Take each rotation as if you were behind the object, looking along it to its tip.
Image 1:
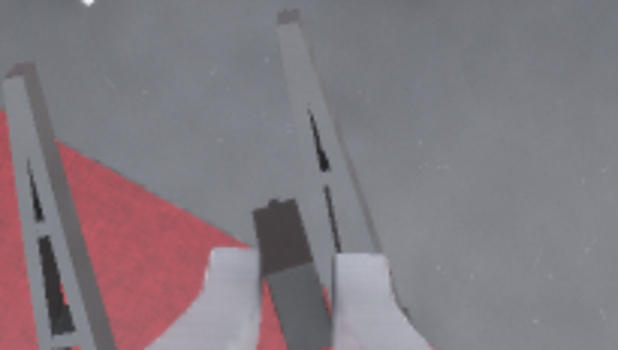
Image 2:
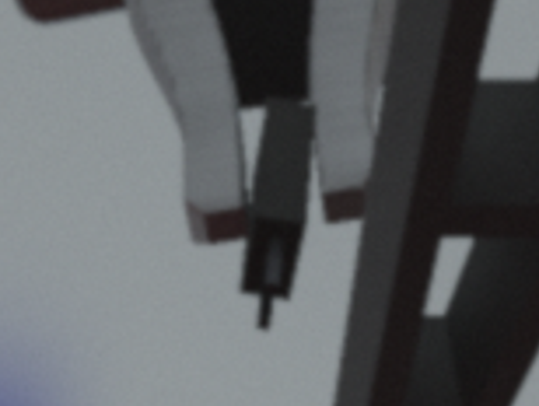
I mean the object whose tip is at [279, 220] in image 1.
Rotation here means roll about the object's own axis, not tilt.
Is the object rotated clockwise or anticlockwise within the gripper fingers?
Anticlockwise

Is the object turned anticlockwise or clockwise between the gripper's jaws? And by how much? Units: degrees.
Anticlockwise, 18.1°
